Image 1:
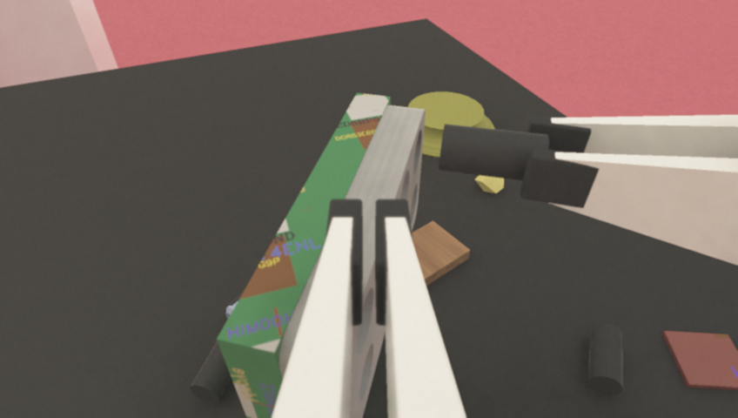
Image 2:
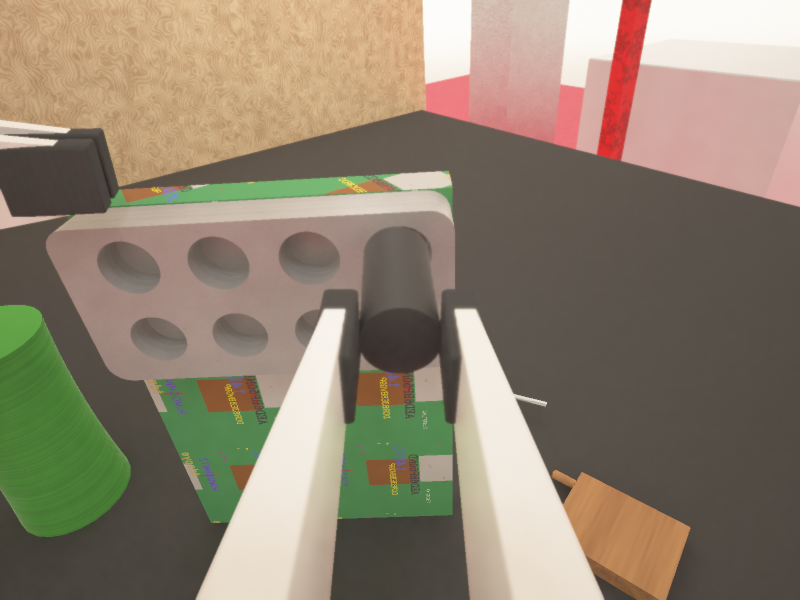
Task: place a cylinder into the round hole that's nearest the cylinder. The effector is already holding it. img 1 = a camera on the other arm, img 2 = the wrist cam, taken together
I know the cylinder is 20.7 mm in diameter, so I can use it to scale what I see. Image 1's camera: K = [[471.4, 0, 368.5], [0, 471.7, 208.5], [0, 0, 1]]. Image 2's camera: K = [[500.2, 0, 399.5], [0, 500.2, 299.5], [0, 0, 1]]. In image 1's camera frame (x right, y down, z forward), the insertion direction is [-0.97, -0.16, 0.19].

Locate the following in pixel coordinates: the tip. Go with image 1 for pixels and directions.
[441, 147]

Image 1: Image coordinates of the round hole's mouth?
[417, 152]

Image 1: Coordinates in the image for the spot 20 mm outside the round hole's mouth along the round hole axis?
[461, 158]

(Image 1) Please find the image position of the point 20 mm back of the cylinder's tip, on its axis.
[487, 152]

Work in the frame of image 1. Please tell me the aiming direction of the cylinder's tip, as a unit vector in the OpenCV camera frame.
[-0.98, -0.14, 0.16]

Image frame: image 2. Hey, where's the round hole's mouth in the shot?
[401, 254]

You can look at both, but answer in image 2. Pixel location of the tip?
[395, 256]

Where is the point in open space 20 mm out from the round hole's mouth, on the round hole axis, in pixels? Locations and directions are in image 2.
[401, 286]

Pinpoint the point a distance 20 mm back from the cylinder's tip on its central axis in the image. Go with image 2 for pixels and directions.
[397, 290]

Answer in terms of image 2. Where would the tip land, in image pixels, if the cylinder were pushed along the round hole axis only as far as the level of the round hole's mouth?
[396, 240]

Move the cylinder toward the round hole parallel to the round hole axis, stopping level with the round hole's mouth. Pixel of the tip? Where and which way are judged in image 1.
[417, 144]

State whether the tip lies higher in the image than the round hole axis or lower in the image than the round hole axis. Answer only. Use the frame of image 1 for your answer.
Higher

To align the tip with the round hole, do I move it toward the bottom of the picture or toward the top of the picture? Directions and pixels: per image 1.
Down

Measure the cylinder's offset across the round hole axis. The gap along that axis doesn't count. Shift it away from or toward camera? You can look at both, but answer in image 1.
Away

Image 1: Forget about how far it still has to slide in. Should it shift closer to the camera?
No

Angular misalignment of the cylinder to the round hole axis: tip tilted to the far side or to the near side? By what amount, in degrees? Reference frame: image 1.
Near side, 2°

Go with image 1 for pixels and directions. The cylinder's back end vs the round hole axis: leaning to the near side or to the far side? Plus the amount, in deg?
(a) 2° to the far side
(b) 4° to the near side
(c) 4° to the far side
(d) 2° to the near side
a

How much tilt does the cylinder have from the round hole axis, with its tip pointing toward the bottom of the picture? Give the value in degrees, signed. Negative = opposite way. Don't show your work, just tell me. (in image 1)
+1
